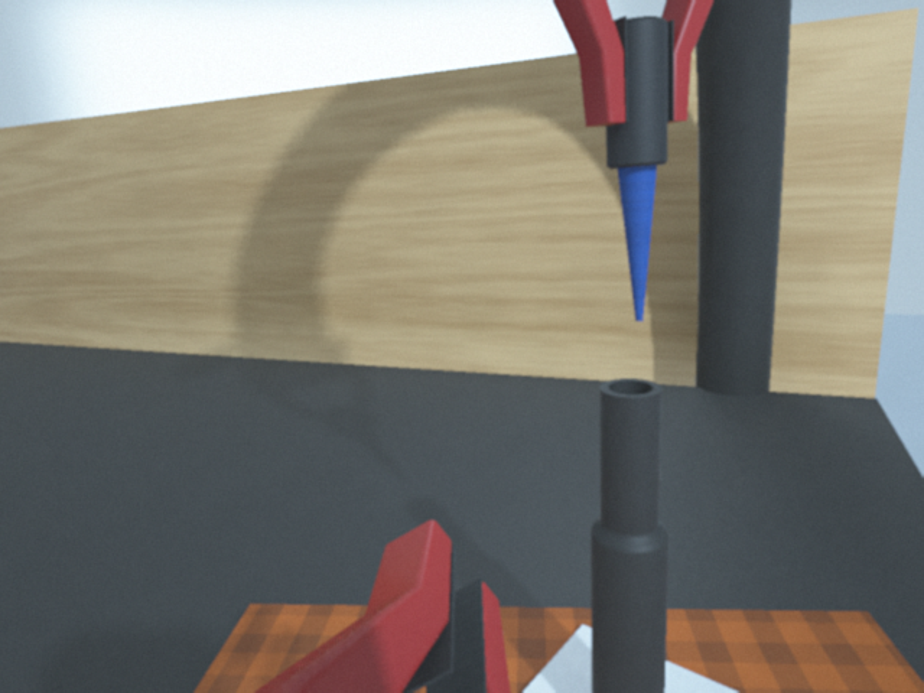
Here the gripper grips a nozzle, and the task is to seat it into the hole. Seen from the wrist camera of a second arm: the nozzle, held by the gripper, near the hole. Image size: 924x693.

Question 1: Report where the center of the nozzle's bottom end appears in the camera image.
(639, 320)
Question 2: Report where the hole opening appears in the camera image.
(630, 387)
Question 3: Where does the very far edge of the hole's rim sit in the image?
(630, 380)
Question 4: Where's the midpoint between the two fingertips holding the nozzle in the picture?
(637, 123)
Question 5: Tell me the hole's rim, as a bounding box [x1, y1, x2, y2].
[607, 380, 653, 394]
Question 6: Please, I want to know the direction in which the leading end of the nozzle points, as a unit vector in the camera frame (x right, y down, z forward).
[0.08, 0.97, 0.23]
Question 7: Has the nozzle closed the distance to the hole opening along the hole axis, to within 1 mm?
No
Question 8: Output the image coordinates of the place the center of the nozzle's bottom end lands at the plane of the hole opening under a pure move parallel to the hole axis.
(638, 386)
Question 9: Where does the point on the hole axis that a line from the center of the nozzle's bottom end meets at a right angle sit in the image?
(631, 321)
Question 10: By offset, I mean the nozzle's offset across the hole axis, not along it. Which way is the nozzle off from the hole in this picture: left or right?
right
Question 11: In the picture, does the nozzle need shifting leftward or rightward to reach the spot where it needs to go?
It needs shifting leftward.
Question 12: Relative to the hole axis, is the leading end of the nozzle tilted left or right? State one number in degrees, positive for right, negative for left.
1.5
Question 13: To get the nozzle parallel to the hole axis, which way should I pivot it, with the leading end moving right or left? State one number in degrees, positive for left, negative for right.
1.5
